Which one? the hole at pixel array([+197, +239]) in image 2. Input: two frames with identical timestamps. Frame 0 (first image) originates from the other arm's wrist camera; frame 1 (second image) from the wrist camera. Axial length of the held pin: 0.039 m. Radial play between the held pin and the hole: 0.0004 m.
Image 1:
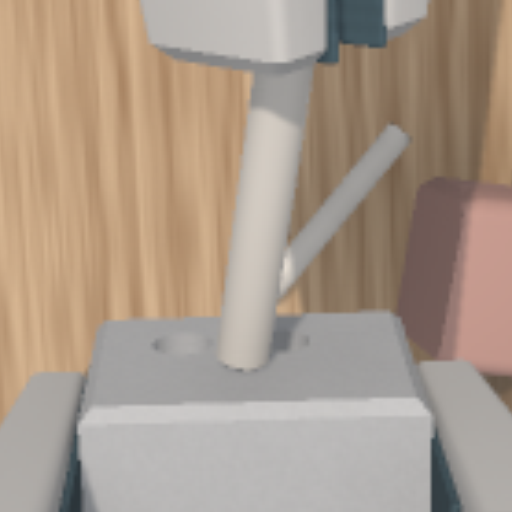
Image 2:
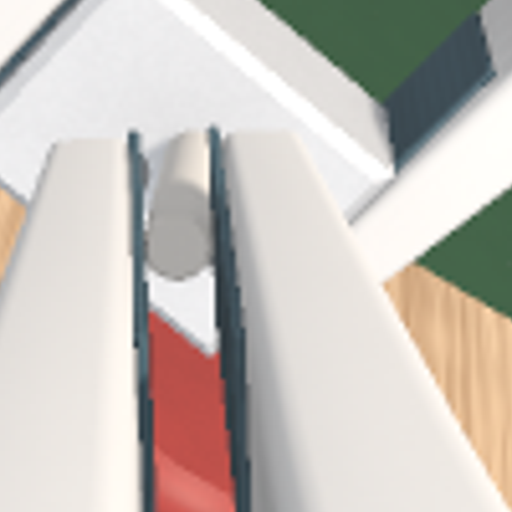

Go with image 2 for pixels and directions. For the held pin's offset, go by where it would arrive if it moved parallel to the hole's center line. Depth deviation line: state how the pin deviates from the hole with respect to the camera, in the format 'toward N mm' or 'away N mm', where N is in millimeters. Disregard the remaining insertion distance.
toward 8.6 mm

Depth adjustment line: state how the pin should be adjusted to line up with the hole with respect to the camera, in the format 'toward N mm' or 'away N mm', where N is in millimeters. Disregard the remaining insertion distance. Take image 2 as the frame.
away 8.6 mm

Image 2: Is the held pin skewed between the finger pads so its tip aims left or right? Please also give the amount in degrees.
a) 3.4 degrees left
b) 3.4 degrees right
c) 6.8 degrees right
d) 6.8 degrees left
b

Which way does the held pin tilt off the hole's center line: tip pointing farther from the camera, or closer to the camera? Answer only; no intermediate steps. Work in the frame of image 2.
farther

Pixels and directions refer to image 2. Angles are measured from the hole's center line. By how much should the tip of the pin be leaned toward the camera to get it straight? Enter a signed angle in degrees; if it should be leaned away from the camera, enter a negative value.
13.0°
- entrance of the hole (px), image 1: (182, 343)
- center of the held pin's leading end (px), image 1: (241, 358)
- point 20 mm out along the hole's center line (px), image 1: (174, 154)
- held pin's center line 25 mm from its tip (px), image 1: (275, 125)
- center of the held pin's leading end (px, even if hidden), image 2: (193, 157)
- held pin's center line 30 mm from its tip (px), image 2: (181, 222)
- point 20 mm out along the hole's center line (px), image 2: (189, 338)
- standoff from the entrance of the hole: 0.6 mm
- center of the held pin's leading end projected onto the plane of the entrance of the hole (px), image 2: (193, 155)
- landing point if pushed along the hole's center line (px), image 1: (242, 364)

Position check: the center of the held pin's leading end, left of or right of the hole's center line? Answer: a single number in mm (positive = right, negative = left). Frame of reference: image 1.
5.9

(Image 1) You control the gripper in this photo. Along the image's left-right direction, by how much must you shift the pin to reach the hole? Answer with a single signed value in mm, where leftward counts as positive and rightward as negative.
+5.9 mm

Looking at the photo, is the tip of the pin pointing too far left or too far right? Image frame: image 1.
It's pointing too far left.
